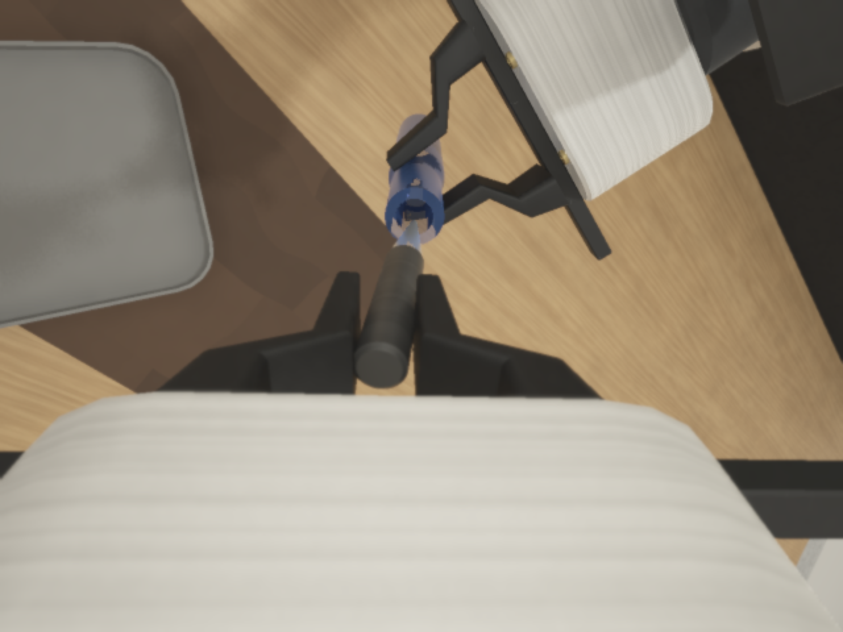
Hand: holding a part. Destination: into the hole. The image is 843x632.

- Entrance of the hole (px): (414, 217)
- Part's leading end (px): (414, 222)
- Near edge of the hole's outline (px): (415, 198)
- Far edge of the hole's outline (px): (413, 234)
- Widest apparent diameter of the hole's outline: 38 px
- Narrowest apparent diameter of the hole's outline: 36 px
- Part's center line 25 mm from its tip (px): (406, 255)
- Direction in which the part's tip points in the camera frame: [0.07, -0.49, 0.87]
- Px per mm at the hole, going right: 3.3
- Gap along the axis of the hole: 0.8 mm
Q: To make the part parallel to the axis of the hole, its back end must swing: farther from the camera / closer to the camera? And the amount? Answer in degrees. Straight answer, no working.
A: 0.1° farther
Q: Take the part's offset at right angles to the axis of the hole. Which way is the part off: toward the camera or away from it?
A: Away from the camera, 1.5 mm.
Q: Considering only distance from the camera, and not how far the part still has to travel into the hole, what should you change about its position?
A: Move it closer to the camera
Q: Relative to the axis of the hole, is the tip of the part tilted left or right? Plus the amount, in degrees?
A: 3.5° right
